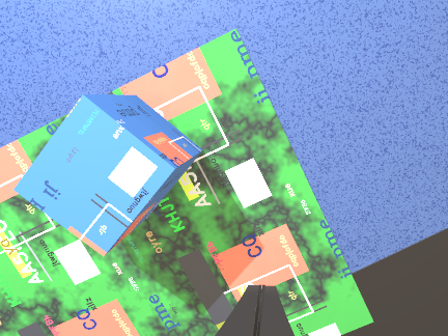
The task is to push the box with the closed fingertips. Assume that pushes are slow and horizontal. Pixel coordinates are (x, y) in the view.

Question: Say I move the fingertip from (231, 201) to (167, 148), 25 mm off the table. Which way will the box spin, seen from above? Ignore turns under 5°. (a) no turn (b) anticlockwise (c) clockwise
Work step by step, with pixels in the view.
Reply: In the view, it goes mostly left.
The center of mass is at (121, 167). Projected to the push's height, it's at (130, 163).
The push's line passes above the center of mass.
Pushing left, above the center of mass, turns it counterclockwise.
Answer: b
